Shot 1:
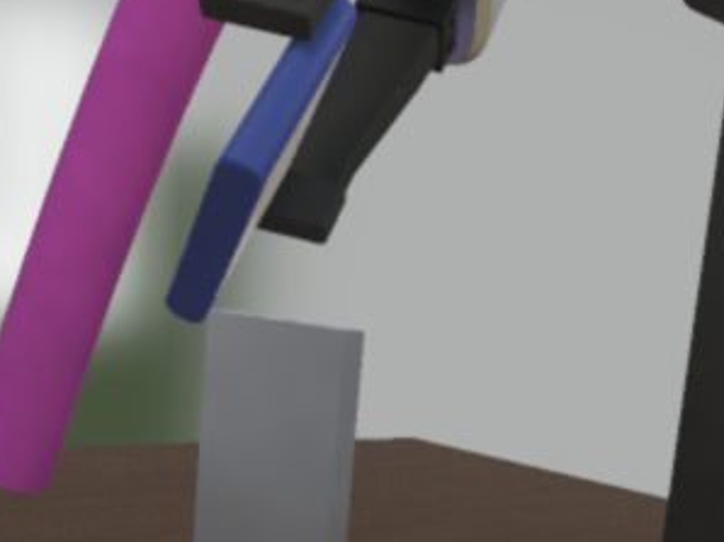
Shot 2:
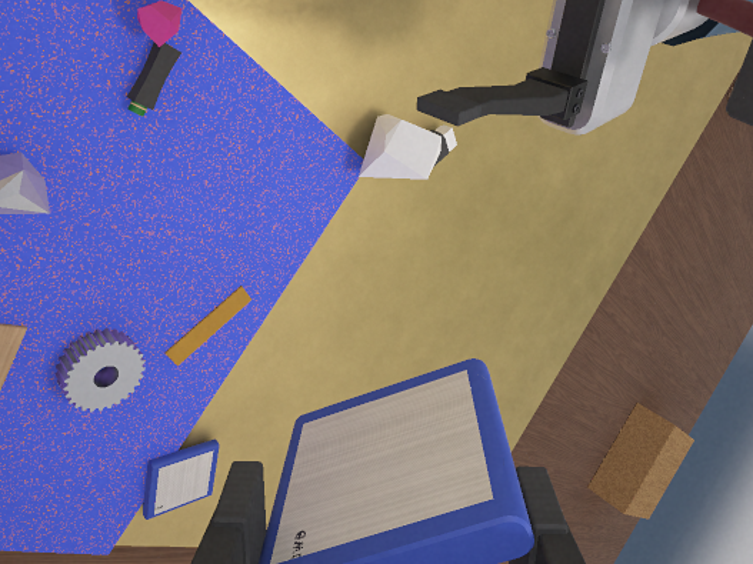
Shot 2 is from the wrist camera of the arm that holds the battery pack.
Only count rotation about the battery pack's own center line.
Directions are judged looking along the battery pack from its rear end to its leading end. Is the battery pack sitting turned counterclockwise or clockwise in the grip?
Counterclockwise

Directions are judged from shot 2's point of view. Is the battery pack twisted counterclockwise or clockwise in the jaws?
Counterclockwise

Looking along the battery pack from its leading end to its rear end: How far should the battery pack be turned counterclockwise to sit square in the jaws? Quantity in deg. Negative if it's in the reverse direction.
22
